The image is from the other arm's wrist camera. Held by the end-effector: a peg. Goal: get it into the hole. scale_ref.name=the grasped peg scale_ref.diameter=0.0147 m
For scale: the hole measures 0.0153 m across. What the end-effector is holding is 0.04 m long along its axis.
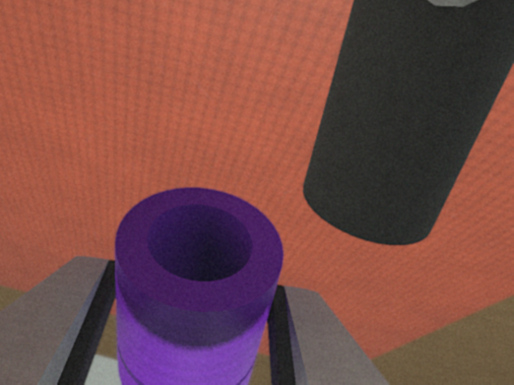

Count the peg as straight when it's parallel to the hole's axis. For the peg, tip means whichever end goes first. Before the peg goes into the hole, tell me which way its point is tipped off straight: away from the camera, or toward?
Toward
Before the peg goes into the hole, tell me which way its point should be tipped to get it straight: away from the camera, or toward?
Away
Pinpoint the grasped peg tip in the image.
[364, 202]
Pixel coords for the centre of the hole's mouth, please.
[200, 238]
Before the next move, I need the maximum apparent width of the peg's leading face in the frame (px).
136
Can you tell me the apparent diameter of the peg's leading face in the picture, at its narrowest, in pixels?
64
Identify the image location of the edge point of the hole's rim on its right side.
[251, 254]
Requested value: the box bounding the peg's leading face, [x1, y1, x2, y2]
[302, 168, 431, 245]
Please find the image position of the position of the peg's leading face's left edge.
[302, 186]
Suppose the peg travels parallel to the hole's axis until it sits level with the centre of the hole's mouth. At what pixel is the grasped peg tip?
[334, 278]
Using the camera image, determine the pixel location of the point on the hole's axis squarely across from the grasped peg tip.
[210, 162]
